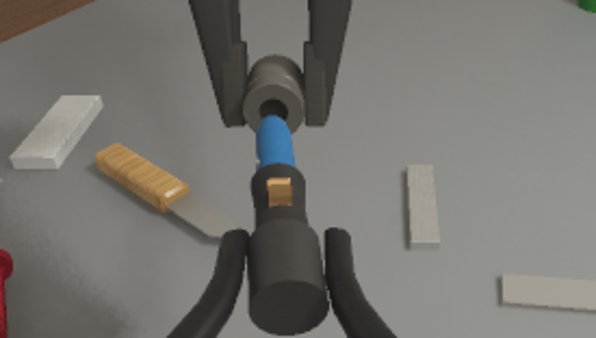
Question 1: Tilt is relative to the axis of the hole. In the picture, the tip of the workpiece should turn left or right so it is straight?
right

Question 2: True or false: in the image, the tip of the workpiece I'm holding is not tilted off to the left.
False

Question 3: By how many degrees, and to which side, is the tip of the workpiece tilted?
5° to the left

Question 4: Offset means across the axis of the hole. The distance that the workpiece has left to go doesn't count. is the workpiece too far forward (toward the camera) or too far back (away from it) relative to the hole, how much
too far forward, 2.5 mm

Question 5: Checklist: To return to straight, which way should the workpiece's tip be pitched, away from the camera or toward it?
The tip should be pitched 3° away from the camera.

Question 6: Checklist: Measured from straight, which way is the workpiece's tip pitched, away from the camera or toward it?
The tip is pitched 3° toward the camera.
